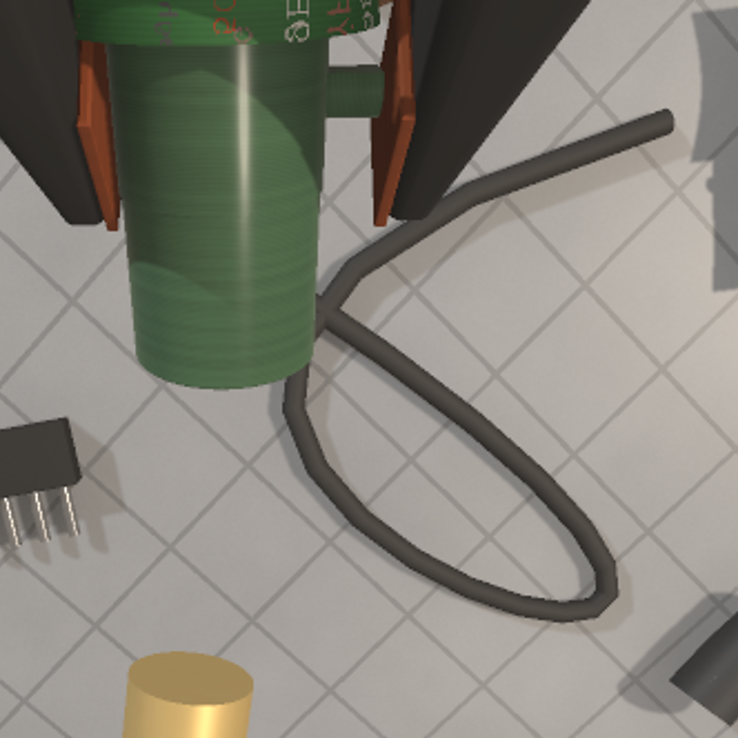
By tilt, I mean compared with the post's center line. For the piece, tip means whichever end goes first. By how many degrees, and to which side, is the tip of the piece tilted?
7.2° to the right

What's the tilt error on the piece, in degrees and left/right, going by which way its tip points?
7.2° right

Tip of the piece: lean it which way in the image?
Left

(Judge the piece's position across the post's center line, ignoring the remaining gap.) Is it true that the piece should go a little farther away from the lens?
No

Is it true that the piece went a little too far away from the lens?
Yes

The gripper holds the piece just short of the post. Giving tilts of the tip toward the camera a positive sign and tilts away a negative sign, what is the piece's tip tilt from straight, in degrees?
-21.5°

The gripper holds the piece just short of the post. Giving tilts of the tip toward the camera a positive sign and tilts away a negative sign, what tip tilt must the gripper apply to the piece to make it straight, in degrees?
+21.5°

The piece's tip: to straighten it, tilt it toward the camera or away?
Toward, by 21.5°.
